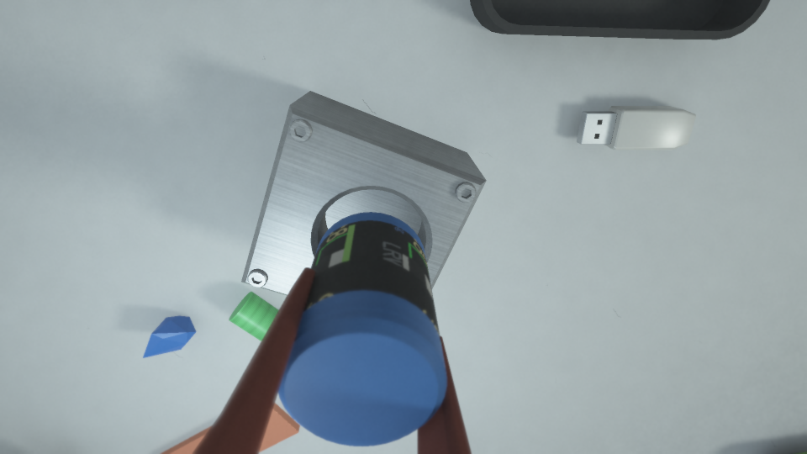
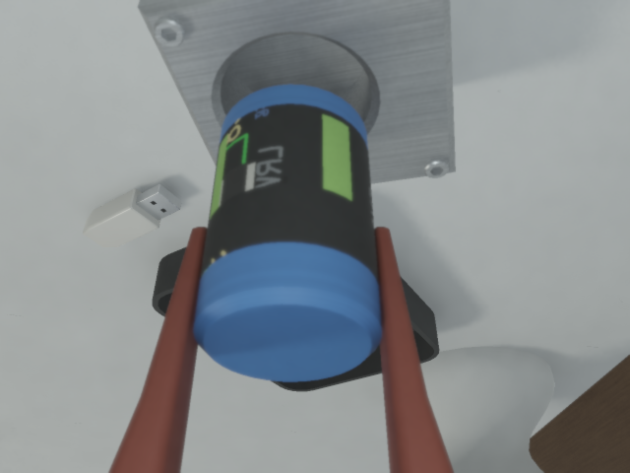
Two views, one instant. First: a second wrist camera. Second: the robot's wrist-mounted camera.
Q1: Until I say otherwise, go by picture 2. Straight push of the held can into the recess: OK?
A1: Yes. It's lined up and straight, so slide it straight in.
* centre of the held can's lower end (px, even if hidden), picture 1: (371, 259)
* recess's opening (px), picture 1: (371, 243)
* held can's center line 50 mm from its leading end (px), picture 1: (363, 377)
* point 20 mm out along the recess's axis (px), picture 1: (369, 273)
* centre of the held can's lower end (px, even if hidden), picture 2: (294, 137)
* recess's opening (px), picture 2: (296, 105)
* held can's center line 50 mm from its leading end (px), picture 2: (288, 325)
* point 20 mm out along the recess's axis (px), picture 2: (294, 163)
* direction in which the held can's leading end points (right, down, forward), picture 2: [0.00, -0.80, 0.61]
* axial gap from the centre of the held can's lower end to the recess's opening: 11.2 mm
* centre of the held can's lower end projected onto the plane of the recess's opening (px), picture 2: (295, 106)
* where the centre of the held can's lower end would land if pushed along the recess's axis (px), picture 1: (372, 243)
